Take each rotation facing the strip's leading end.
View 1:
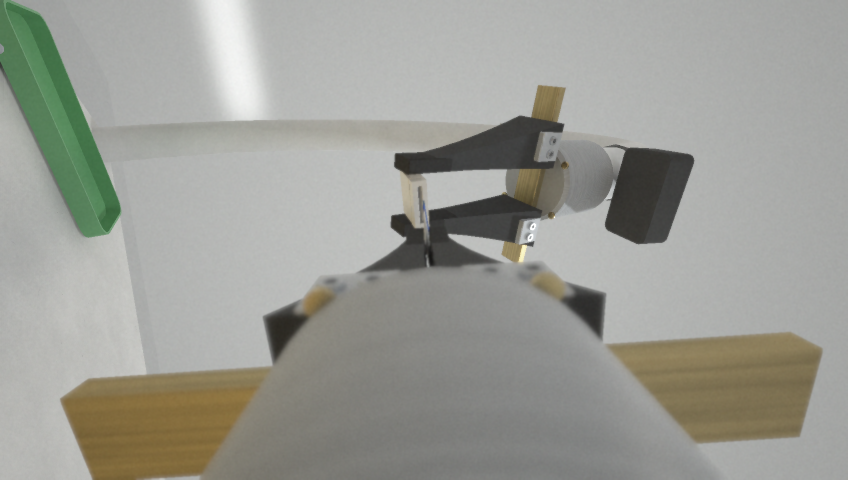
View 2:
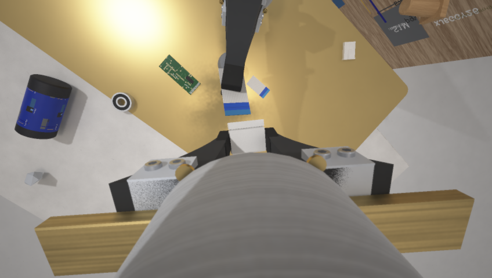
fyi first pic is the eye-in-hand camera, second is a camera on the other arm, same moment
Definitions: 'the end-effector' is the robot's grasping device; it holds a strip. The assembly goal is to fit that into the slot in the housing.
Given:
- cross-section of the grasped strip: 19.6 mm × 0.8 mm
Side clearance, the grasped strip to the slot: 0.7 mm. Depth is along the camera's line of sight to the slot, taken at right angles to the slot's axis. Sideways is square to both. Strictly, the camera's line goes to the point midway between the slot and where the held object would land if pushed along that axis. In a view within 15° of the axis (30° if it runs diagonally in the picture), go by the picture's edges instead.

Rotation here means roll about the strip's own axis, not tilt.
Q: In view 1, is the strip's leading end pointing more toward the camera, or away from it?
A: away
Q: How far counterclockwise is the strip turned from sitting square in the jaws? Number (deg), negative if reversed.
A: -5.3
